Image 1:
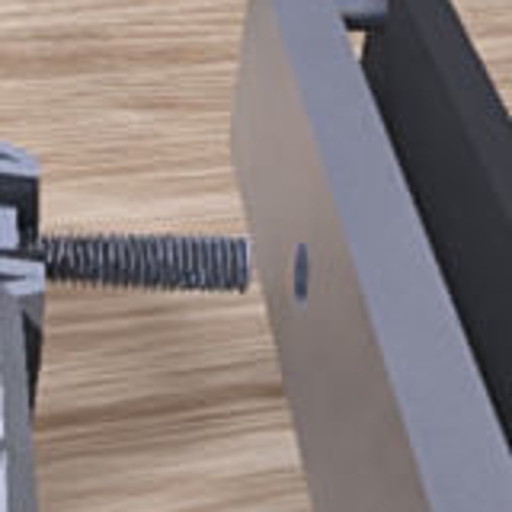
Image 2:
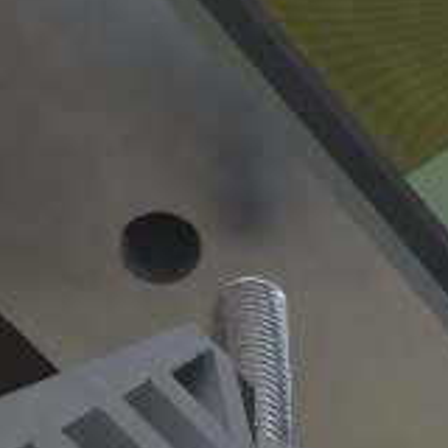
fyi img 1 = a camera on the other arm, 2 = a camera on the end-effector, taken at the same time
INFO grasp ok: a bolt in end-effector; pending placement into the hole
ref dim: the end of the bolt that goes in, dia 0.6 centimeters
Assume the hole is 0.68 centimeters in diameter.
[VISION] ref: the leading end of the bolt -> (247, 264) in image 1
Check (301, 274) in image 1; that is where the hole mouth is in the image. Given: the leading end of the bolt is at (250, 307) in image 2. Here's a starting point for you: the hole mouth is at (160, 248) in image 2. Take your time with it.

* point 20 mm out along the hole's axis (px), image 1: (109, 270)
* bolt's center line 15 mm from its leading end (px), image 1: (95, 260)
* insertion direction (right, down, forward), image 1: [0.99, 0.01, 0.10]
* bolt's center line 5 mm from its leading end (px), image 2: (249, 342)
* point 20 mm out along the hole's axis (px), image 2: (149, 394)
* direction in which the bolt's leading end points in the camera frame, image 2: [0.04, -0.48, 0.88]
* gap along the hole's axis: 7 mm
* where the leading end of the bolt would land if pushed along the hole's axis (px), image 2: (249, 260)
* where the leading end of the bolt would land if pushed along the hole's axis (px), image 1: (317, 266)
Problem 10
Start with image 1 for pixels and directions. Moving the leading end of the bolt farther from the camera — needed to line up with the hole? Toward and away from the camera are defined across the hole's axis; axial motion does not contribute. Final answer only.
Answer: yes
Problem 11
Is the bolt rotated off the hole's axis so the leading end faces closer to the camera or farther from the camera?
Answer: closer
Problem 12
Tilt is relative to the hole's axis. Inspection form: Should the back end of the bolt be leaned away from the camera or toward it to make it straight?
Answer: The back end should be leaned 2° toward the camera.
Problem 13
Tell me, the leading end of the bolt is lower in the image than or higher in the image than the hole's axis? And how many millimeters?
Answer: higher, 1 mm
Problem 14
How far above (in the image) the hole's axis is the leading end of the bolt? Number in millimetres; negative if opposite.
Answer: 1
